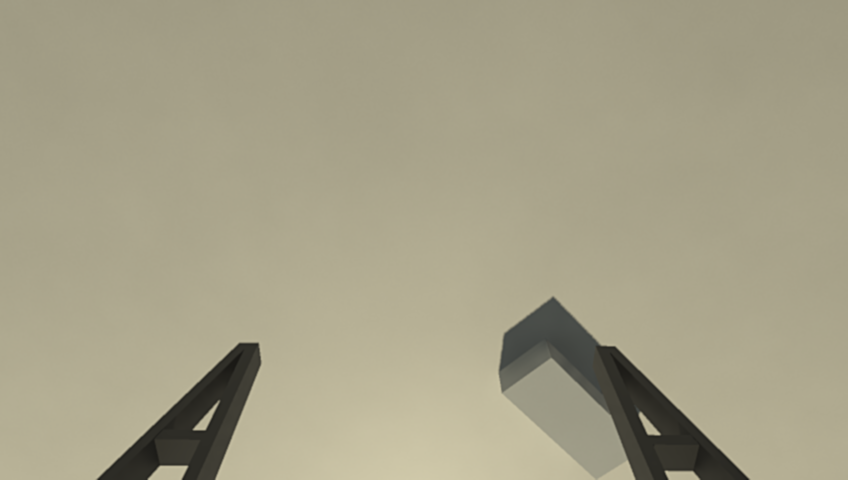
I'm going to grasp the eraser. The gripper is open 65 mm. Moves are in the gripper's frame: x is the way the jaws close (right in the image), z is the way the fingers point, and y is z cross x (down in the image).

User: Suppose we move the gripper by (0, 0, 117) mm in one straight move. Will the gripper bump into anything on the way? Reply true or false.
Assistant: true
